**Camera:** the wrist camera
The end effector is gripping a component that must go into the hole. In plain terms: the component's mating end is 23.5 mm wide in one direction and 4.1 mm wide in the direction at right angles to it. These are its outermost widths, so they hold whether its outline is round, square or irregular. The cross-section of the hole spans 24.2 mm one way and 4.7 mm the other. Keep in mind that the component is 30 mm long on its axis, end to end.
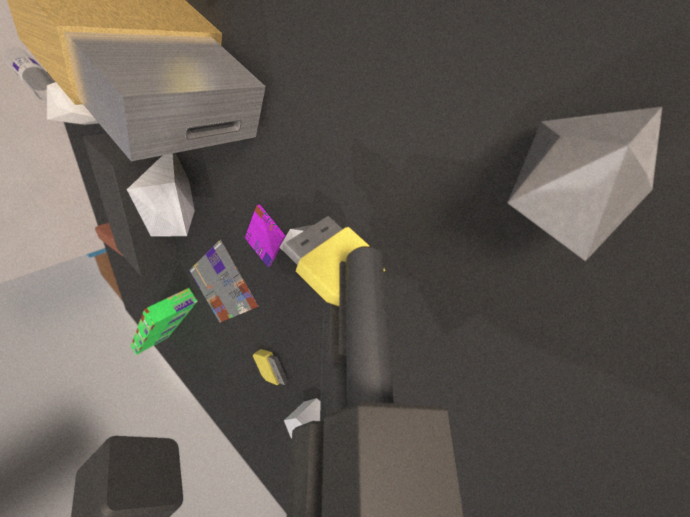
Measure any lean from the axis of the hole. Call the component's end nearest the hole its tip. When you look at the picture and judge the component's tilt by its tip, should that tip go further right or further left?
The tip should go further right.

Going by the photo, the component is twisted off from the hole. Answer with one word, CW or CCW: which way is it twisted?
CCW

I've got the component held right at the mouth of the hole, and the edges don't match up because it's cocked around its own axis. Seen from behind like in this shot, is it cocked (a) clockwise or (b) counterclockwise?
b

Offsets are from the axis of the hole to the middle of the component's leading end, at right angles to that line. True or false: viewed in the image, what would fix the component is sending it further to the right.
True

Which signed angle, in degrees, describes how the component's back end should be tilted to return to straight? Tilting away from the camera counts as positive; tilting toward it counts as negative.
-2.1°

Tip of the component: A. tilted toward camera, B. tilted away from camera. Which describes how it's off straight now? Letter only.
A
